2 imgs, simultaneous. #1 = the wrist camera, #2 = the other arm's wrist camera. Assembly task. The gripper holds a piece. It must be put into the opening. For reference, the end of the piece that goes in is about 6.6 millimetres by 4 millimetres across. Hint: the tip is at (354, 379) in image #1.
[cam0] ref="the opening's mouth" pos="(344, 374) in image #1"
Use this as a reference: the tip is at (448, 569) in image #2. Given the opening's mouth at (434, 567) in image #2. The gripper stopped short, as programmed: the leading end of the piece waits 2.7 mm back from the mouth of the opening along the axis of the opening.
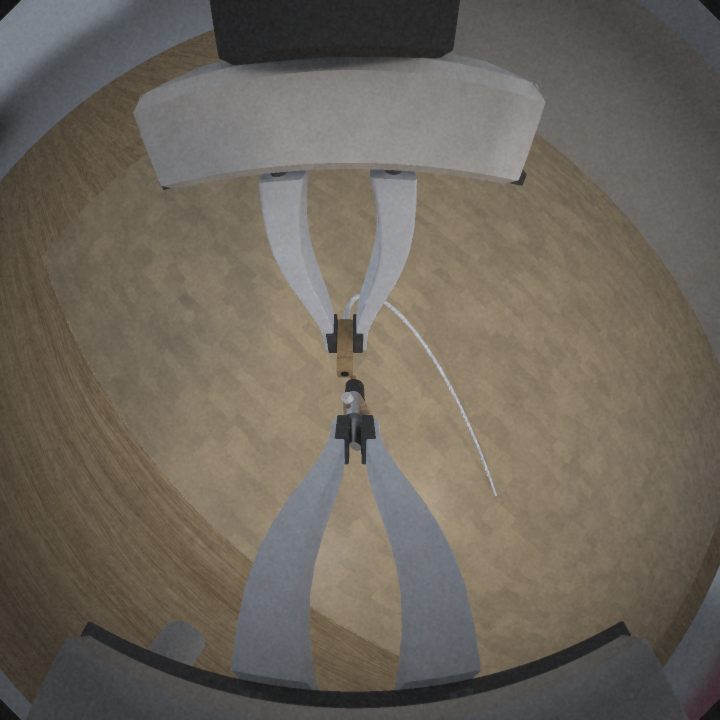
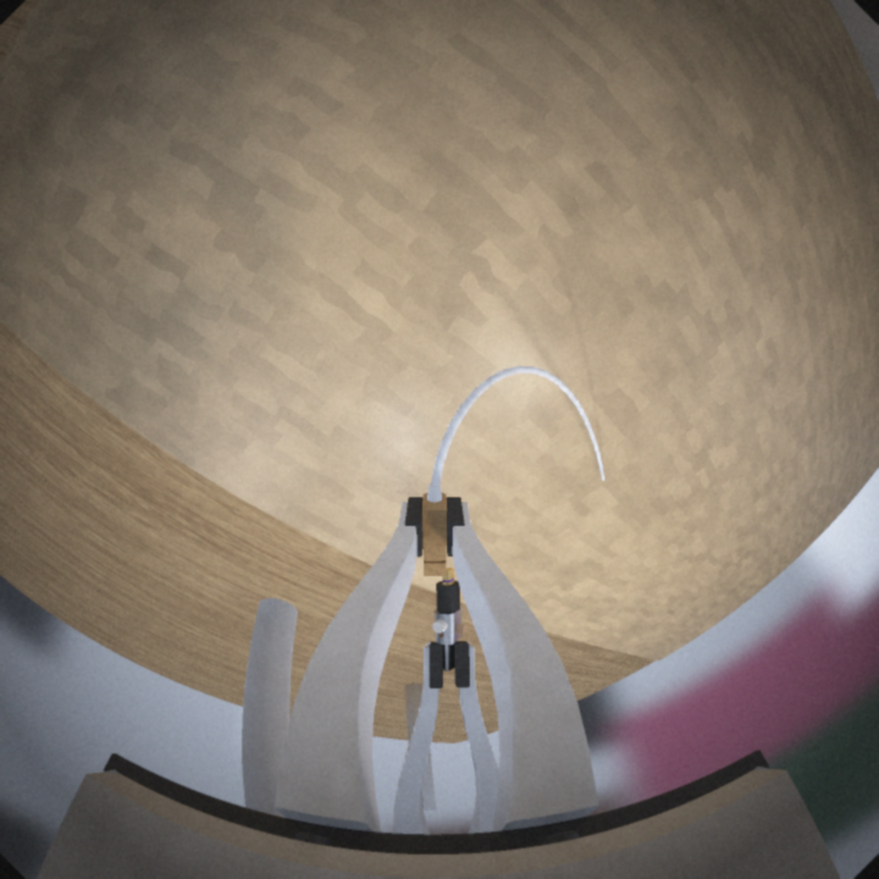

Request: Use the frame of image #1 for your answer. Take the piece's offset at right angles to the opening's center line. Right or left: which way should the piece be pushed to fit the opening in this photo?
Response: It should be pushed to the left.

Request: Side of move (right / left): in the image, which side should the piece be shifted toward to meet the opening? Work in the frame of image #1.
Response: Left

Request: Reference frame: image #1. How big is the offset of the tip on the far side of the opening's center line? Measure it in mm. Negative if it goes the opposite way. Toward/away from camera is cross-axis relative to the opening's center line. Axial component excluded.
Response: 1.7

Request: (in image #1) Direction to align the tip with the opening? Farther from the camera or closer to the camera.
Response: closer

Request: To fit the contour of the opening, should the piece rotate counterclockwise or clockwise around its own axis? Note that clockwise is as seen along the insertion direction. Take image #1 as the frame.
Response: clockwise

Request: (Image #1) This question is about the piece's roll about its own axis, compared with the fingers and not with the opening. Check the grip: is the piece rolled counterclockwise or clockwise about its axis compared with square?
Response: counterclockwise

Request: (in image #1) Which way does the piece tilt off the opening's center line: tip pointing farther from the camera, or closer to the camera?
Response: farther

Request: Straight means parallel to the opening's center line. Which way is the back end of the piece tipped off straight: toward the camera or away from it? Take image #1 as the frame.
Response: The back end is tipped toward the camera.

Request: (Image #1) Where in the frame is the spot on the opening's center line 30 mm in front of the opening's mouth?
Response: (344, 423)

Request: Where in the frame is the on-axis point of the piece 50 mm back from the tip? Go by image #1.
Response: (355, 446)

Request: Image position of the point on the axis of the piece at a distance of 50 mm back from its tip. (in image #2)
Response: (449, 667)

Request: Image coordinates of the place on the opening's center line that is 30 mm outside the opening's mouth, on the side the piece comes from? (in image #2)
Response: (435, 612)

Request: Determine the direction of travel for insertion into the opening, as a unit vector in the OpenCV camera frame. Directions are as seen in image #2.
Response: [0.00, -0.93, -0.37]

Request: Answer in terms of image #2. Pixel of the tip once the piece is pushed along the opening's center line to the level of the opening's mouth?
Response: (448, 564)

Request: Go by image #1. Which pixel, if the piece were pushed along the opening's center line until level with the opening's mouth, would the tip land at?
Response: (354, 375)
